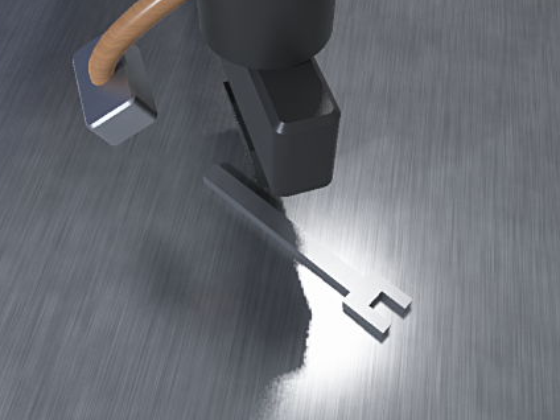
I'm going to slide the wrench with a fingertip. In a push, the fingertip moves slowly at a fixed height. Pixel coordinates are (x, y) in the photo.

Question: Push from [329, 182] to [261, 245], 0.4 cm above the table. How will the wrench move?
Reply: It slides, and turns counterclockwise by about 25° (seen from above).
